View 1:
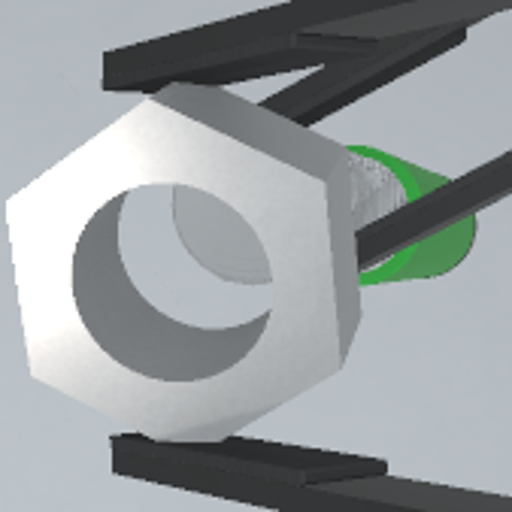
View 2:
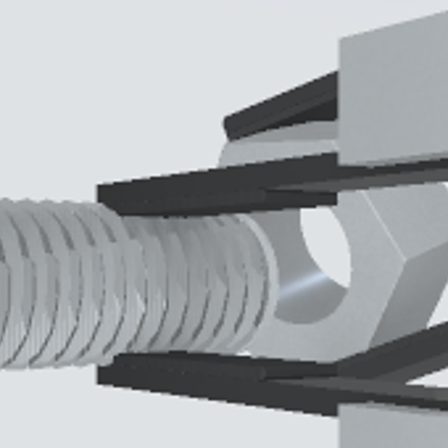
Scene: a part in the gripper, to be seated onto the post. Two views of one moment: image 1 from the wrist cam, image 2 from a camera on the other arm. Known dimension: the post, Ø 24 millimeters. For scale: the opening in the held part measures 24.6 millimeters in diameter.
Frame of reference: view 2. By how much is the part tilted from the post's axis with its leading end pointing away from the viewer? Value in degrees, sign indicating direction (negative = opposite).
-5

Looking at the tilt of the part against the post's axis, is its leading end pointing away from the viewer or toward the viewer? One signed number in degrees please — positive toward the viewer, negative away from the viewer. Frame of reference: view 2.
5

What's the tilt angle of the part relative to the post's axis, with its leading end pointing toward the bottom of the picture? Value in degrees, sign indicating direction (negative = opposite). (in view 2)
15

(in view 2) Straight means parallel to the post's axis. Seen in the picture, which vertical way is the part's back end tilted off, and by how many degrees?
Up, 15°

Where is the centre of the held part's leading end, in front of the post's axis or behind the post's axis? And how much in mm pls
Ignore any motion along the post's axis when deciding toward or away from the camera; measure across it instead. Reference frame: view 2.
behind, 3.3 mm
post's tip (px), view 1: (247, 202)
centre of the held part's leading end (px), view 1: (207, 240)
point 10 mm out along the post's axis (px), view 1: (228, 199)
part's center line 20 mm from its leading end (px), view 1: (170, 283)
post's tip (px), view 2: (227, 282)
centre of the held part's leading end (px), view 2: (288, 254)
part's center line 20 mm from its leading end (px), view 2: (356, 226)
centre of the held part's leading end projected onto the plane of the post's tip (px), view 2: (212, 254)
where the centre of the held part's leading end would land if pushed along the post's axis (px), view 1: (241, 241)

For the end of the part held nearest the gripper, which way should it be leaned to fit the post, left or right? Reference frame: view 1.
left

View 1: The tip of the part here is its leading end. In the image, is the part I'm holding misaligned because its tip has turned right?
No

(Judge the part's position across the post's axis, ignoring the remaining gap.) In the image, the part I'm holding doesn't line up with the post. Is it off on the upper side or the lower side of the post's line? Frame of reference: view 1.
lower

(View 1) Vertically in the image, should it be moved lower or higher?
Higher
